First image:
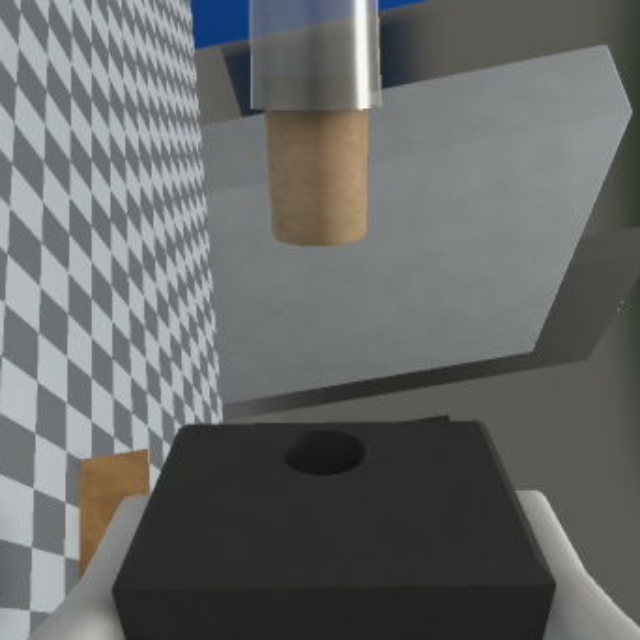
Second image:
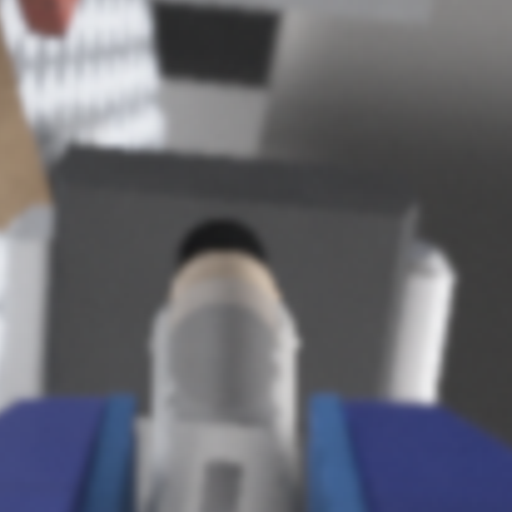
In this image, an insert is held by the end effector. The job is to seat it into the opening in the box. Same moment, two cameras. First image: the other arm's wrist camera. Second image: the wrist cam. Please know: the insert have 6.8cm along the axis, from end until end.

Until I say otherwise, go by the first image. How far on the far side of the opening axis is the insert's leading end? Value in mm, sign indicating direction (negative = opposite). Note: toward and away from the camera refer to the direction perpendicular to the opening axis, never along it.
4
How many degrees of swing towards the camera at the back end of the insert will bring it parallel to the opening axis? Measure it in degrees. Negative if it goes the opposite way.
0
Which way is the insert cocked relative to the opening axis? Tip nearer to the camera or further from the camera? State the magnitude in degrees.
0°
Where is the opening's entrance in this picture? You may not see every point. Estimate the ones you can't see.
(323, 451)
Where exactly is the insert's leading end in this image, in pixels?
(319, 235)
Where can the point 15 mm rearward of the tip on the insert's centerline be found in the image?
(315, 90)
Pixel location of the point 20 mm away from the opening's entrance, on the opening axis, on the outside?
(320, 310)
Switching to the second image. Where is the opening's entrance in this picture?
(221, 261)
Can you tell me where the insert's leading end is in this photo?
(223, 300)
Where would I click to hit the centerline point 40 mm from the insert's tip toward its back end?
(223, 466)
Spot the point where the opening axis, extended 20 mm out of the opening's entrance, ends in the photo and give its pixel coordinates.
(220, 313)
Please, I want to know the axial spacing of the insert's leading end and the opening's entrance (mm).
28 mm
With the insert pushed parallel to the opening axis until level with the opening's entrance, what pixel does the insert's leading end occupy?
(223, 228)
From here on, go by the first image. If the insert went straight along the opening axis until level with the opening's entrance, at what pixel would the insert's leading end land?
(323, 435)
